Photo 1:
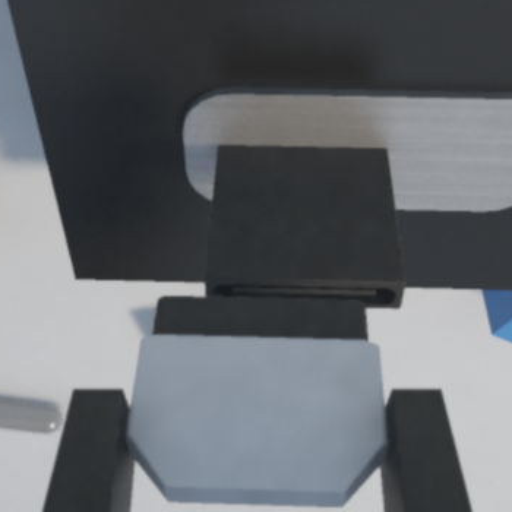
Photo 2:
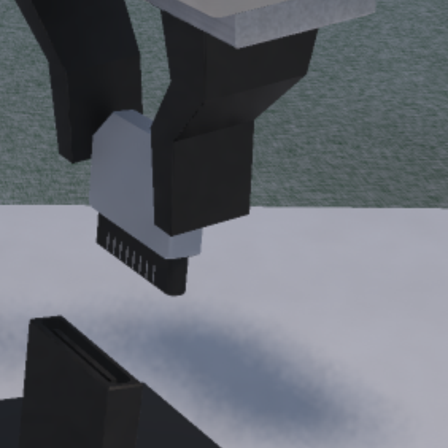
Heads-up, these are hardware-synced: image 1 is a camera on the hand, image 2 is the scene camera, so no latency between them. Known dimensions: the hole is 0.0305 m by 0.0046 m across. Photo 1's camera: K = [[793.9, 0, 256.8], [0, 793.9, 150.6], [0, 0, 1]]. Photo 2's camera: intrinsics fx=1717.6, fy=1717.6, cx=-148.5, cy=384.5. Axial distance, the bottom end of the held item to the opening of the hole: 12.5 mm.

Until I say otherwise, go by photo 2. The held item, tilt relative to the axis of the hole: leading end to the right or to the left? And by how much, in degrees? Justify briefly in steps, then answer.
Leading end at (139, 267)
20 mm back along its center line: (147, 165)
If it were straight, that would be at (150, 165)
The difference has a component of 3.4 px to the left
At about 5.51 px/mm, that's 3.4 / 5.51 = 0.6 mm
Its rear end leans asin(0.6 / 20) = 2° that way, so its leading end points to the right
Answer: right, 2 degrees

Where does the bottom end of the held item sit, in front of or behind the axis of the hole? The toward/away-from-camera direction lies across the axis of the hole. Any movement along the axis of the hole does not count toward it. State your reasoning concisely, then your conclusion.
Photo 2: leading end at (139, 267), hole at (84, 349)
Photo 1: leading end at (261, 304), hole at (303, 294)
Let g be the gap along the axis, d the offset away from photo 2's camera, and s the offset to the right in photo 2
s ≈ 8.5 mm
In photo 2 it looks 16.4 mm out along the axis: 0.92 g + 0.39 d - 0.01 s = 16.4
In photo 1 it looks -6.1 mm across the axis (right is positive): -0.84 d + 0.54 s = -6.1
Solving: g = 12.5 mm, d = 12.7 mm
Answer: behind
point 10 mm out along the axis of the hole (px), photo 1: (304, 346)
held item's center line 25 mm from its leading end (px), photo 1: (255, 477)
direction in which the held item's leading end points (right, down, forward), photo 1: [0.03, -0.70, 0.72]
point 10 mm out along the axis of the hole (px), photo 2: (89, 299)
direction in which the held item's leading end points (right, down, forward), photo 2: [0.00, 0.90, 0.43]
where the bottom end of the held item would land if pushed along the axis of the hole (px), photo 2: (132, 328)
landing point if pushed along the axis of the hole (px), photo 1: (263, 239)

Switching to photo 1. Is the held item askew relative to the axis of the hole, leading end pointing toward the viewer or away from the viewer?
toward
